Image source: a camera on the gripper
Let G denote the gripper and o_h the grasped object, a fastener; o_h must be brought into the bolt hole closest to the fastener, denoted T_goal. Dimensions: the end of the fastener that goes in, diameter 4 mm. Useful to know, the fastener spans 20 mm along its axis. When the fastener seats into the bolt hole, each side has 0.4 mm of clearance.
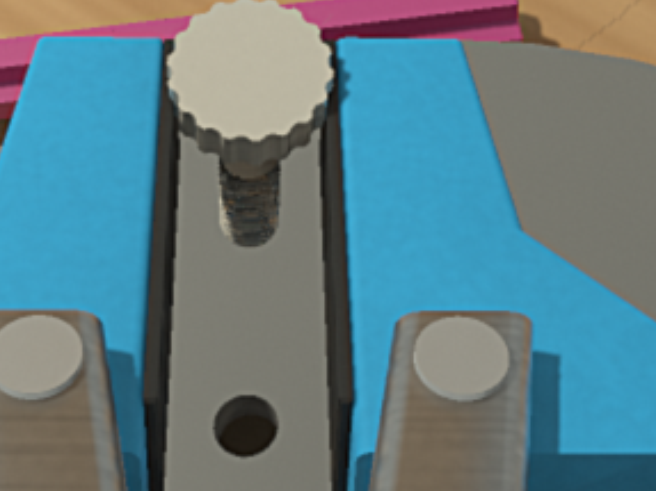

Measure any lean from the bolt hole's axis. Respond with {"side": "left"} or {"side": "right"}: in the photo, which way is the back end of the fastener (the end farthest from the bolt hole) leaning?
{"side": "right"}
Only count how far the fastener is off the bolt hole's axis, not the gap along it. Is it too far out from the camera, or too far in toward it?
Too far out from the camera, 4.6 mm.
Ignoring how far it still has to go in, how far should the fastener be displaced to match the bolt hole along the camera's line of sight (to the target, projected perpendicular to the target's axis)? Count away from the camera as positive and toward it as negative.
-4.6 mm
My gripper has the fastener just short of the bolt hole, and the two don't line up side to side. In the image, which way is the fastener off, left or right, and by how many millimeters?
Right, 3.1 mm
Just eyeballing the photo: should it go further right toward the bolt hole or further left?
It should go further left.
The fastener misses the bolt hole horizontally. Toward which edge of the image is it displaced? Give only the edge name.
right
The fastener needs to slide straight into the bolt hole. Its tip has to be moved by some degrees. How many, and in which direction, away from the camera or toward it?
5 degrees, toward the camera.
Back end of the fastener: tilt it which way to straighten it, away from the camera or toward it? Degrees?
Away from the camera, 5°
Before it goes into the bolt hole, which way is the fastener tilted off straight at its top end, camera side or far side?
Camera side
